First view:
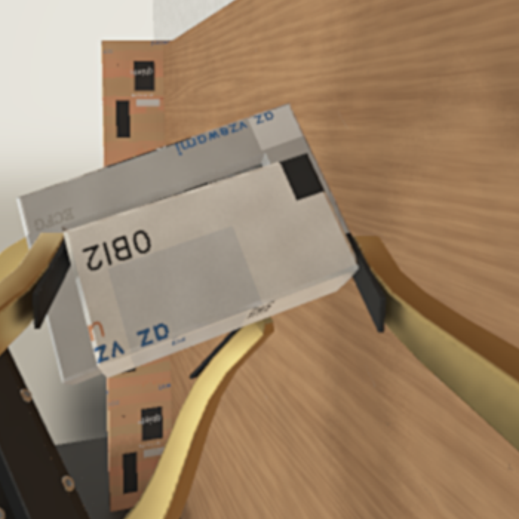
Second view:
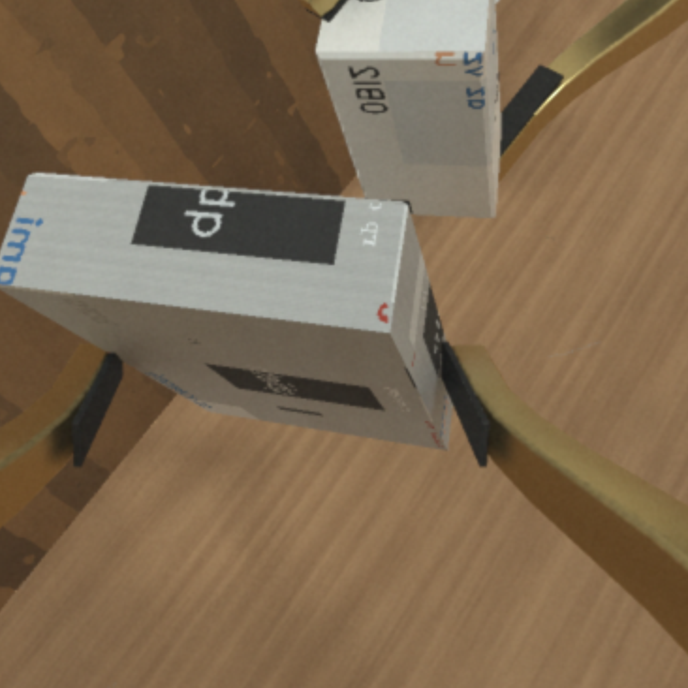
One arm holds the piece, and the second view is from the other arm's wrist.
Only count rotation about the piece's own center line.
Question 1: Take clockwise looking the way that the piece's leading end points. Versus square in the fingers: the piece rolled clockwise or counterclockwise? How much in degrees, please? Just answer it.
21° counterclockwise

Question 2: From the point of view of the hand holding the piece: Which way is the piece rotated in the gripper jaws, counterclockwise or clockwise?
counterclockwise

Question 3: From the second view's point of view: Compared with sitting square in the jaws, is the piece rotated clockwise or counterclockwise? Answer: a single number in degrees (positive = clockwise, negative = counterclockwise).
21

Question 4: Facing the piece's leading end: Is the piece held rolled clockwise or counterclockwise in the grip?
clockwise
